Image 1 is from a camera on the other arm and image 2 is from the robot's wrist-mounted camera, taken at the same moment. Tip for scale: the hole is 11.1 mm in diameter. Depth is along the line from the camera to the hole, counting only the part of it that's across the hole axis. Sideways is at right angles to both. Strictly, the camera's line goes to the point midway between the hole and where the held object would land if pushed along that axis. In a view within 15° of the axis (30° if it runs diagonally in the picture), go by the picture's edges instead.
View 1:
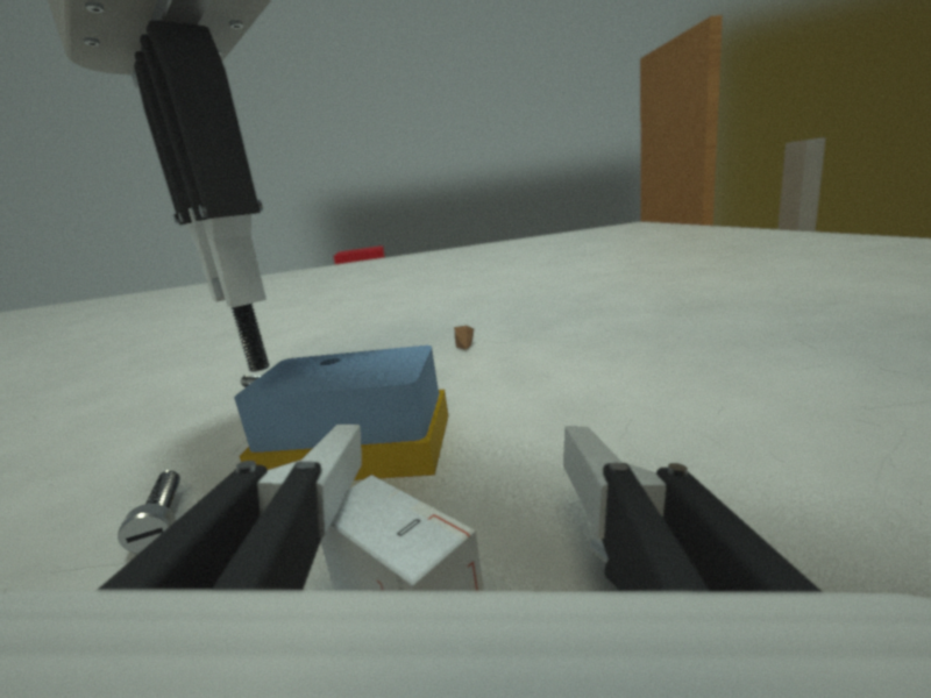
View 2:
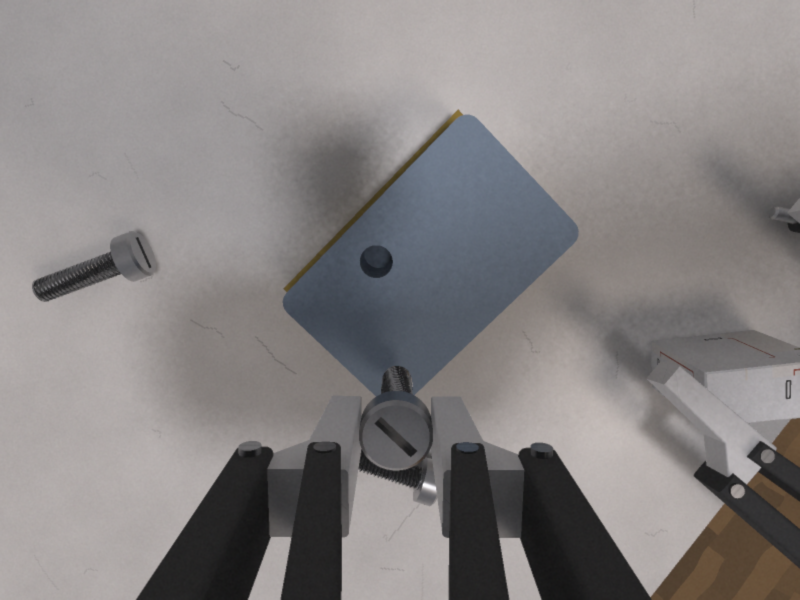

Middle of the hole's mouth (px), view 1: [330, 361]
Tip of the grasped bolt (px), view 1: [259, 368]
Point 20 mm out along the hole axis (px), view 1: [322, 327]
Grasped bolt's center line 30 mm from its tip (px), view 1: [242, 308]
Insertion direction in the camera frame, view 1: [0.12, 0.94, 0.31]
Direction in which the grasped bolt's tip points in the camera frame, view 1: [0.13, 0.94, 0.31]
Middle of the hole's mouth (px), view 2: [376, 261]
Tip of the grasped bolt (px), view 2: [397, 379]
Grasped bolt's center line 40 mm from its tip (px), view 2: [396, 428]
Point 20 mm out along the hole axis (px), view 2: [373, 269]
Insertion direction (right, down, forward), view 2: [0.00, -0.19, 0.98]
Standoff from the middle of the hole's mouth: 10 mm
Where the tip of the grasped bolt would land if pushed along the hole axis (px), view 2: [397, 369]
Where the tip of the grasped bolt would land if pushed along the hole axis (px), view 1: [265, 388]
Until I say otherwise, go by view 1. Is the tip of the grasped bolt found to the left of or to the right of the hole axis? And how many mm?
Left, 34 mm
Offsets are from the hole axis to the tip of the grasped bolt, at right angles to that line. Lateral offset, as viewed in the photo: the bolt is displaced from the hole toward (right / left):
Left
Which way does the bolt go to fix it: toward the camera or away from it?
Away from the camera, 18 mm.
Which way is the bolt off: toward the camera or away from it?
Toward the camera, 18 mm.
